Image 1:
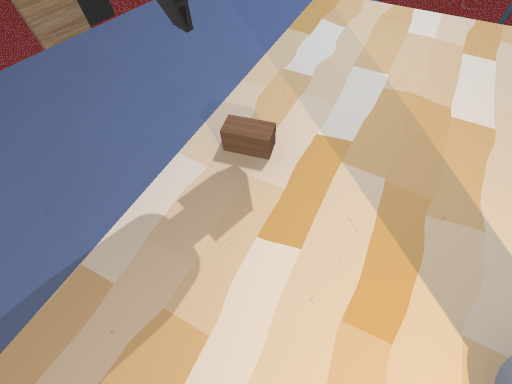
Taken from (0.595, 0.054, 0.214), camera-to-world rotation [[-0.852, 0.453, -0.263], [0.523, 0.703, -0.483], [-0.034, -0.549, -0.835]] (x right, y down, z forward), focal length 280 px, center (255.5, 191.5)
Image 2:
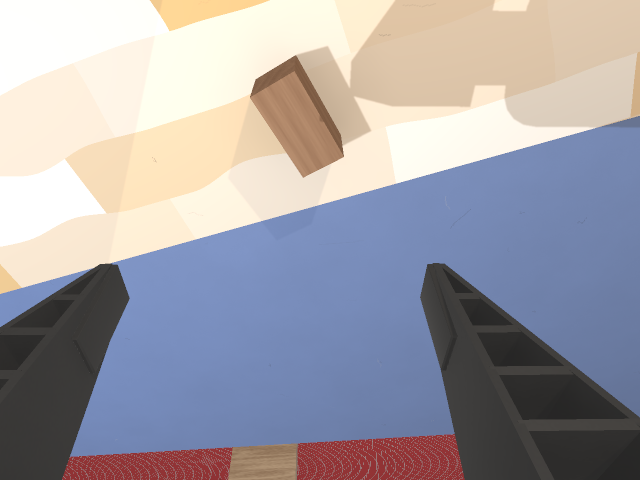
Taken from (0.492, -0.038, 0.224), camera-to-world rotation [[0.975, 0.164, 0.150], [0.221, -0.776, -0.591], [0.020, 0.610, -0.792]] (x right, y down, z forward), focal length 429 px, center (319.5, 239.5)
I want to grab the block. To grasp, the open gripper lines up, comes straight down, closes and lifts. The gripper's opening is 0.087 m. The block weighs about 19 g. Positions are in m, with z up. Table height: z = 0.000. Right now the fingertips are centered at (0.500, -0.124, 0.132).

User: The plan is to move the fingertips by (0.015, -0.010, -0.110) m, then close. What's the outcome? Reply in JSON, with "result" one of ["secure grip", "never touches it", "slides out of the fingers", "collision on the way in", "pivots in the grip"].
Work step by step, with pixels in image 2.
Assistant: Open fingertips: (229, 152) and (398, 153)
Their height above the table: 0.022 m
Way in: clear.
The fingers overlap it by 0.005 m from their tips.
Width at the pads: 0.031 m
Once gripped, the pads press on it about 10° from head-on.
Weight: about 19 g
Center of mass: (299, 118), 0.017 m horizontally from the middle of where it's gripped
The pads can hold that.
Answer: {"result": "secure grip"}

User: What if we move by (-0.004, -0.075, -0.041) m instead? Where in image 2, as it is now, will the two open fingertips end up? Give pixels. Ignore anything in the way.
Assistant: (153, 334) and (339, 333)

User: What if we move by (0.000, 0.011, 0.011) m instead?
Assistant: (108, 277) and (447, 276)

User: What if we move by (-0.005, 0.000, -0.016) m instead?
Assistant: (124, 245) and (398, 245)

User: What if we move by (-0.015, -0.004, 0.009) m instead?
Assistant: (56, 305) and (373, 304)

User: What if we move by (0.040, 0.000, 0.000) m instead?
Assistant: (262, 301) and (545, 300)
